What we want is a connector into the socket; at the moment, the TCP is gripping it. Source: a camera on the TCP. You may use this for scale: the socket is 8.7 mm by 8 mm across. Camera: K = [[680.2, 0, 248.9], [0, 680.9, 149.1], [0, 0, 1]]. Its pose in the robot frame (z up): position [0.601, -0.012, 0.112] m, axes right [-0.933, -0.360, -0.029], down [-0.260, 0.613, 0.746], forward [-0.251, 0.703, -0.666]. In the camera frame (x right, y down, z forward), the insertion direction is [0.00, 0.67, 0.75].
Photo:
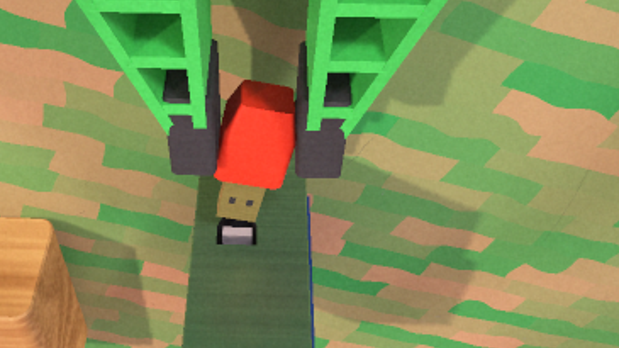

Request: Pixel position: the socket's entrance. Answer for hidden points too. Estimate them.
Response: (237, 229)
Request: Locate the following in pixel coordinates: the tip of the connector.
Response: (236, 206)
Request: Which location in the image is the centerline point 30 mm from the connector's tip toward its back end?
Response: (267, 97)
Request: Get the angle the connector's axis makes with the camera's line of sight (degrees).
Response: 43°
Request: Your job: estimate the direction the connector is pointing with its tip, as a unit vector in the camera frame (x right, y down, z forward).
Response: [-0.20, 0.71, 0.68]
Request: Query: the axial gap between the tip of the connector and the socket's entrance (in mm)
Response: 8 mm
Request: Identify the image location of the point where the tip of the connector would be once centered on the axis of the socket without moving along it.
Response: (236, 207)
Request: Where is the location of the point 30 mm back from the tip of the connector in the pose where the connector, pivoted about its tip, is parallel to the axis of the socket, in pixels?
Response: (234, 103)
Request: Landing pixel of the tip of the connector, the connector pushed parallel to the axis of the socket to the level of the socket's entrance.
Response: (236, 228)
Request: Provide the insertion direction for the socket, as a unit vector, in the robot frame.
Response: [-0.36, 0.93, 0.00]
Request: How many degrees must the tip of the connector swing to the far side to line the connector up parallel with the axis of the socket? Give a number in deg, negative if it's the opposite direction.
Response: 4
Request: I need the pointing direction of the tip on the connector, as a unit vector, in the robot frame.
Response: [-0.16, 0.98, 0.08]
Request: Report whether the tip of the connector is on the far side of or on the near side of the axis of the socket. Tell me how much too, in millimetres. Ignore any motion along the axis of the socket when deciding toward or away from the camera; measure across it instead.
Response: 0 mm
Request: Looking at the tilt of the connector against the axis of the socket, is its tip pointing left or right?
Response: Left
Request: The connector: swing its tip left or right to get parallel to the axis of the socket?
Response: Right
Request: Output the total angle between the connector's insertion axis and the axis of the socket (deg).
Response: 12°
